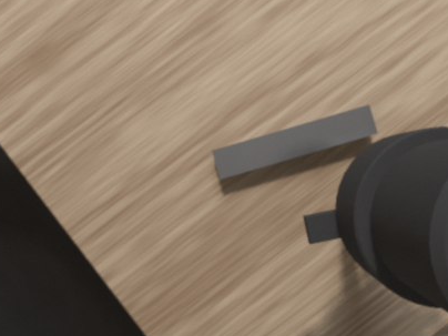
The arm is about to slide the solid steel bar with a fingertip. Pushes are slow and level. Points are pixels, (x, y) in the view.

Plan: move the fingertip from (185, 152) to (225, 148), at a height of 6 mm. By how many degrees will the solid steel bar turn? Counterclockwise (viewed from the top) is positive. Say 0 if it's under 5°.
0
